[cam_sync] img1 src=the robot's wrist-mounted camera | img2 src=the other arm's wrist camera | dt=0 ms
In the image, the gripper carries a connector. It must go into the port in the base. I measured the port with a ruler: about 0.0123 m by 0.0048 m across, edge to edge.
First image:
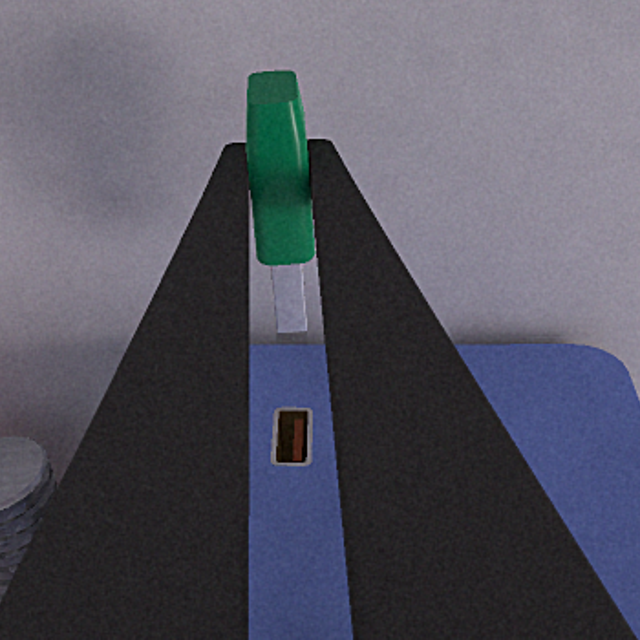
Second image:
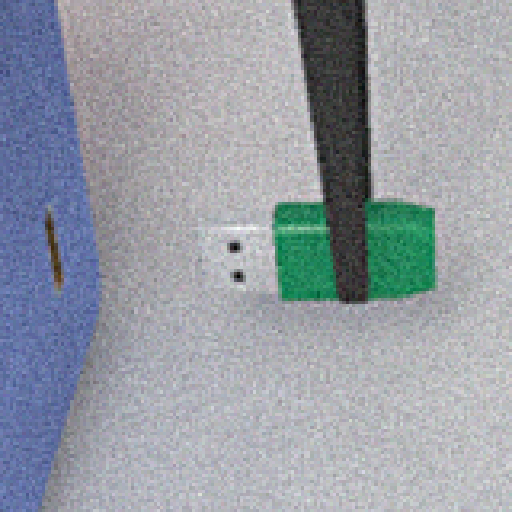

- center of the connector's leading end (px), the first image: (291, 310)
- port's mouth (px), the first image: (292, 435)
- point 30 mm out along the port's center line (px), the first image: (284, 273)
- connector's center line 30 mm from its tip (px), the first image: (275, 129)
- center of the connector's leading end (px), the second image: (201, 253)
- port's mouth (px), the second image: (53, 251)
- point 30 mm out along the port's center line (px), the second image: (244, 248)
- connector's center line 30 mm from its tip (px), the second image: (394, 249)
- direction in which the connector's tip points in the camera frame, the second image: [-1.00, 0.01, 0.03]
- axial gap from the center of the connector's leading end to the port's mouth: 23.2 mm
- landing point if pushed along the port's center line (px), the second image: (53, 255)
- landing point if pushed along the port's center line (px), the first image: (296, 434)
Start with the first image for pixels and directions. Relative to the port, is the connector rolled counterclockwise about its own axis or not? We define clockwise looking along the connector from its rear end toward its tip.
yes
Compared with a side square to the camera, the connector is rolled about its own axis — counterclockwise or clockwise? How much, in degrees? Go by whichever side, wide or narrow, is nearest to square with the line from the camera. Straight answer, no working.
clockwise, 1°
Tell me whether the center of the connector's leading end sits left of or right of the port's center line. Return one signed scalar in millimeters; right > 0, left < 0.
0.7
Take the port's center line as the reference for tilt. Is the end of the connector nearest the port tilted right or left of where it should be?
right
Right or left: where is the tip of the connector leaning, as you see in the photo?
right
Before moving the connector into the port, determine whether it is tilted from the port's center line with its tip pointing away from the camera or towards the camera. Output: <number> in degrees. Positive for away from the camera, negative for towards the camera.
-1
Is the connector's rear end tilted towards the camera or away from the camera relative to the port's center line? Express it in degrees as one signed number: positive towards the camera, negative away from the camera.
-1
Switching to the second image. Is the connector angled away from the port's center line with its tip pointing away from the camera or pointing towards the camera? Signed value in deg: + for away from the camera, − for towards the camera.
-2
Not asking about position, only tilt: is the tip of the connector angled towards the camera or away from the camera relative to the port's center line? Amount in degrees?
towards, 2°
